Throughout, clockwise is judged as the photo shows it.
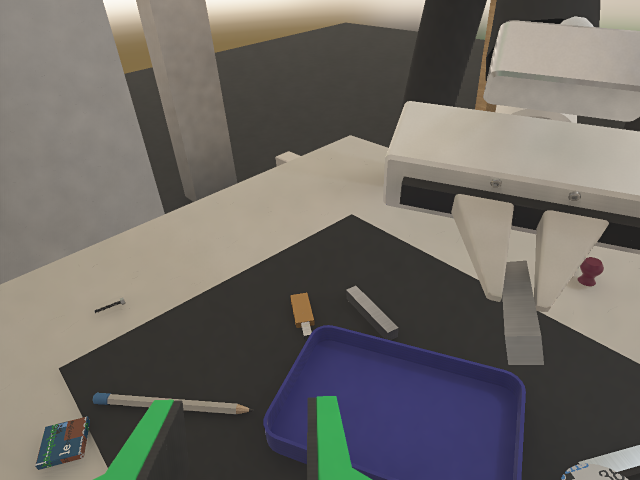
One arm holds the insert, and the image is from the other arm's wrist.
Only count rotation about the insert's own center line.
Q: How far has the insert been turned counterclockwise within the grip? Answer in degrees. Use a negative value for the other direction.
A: 19.6
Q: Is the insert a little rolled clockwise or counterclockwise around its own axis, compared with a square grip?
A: Counterclockwise
